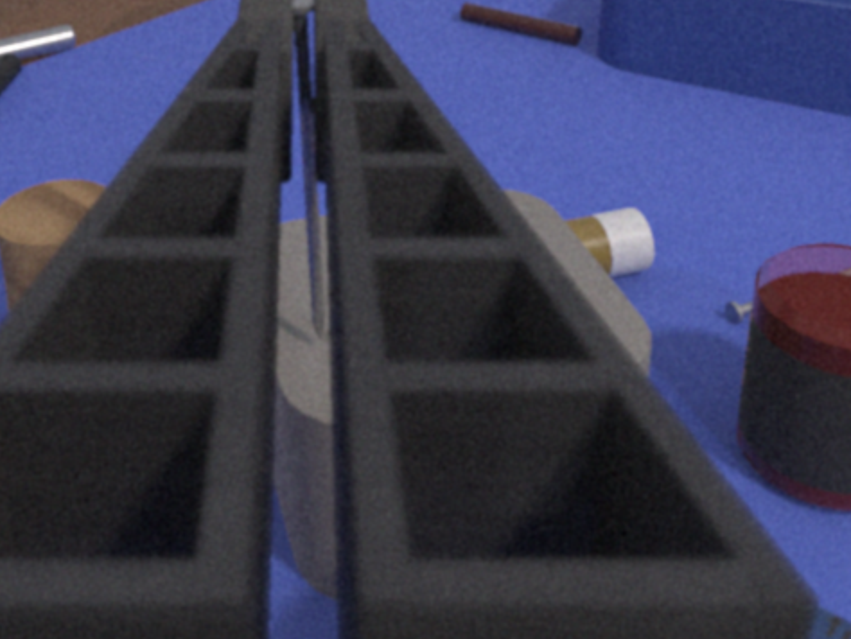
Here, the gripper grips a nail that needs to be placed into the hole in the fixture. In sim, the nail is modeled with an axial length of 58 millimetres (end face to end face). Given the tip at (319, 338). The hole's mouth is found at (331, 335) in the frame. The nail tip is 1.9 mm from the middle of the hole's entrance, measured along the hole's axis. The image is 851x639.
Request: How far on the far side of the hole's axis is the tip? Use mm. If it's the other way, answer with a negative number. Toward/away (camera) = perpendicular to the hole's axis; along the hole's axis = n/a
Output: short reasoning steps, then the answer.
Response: Tip at (319, 338), hole at (331, 335)
Gap along the axis ≈ 1.9 mm
Pushed straight in, it lands at (320, 348)
Its miss has a component of 11.9 px to the near side
Scale that way ≈ 3.95 px/mm
Offset = 11.9 / 3.95 = 3.0 mm
So: -3.0

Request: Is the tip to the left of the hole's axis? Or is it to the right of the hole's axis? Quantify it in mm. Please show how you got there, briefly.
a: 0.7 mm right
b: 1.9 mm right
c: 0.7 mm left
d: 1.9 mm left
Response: Tip at (319, 338), hole at (331, 335)
Gap along the axis ≈ 1.9 mm
Pushed straight in, it lands at (320, 348)
Its miss has a component of 11.7 px left
Scale that way ≈ 6.15 px/mm
Offset = 11.7 / 6.15 = 1.9 mm
So: d
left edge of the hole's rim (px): (320, 336)
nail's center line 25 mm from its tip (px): (311, 205)
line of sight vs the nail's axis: 52 degrees
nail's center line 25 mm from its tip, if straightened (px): (311, 205)
